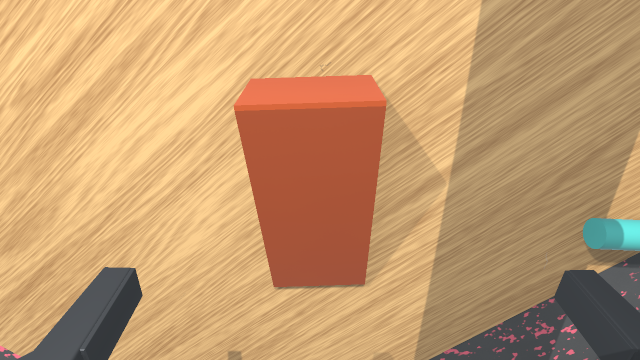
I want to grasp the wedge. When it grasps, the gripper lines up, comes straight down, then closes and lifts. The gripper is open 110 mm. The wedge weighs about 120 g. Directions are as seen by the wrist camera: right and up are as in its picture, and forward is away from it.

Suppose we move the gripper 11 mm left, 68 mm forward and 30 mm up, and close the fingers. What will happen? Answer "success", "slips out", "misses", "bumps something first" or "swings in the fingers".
success

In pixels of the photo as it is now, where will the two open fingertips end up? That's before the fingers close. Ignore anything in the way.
[187, 172] and [436, 175]

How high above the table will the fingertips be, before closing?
19 mm

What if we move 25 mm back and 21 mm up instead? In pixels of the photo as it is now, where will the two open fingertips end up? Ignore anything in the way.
[76, 209] and [639, 214]

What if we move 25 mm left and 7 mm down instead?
[43, 307] and [465, 308]
